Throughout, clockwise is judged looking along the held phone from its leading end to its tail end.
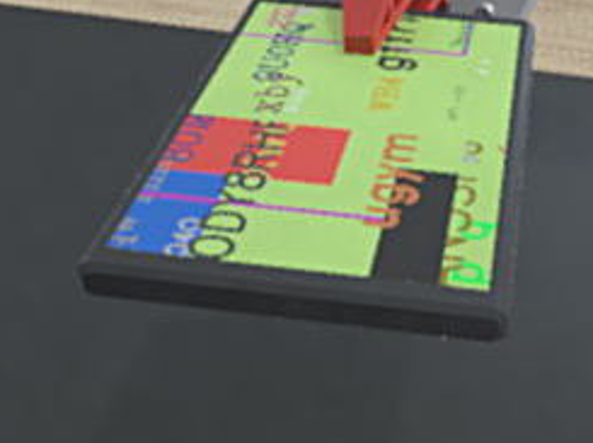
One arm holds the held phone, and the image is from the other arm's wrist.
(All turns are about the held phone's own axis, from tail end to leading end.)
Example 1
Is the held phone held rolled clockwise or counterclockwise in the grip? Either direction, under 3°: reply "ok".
clockwise
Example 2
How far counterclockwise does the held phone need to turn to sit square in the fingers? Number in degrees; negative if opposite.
5.1
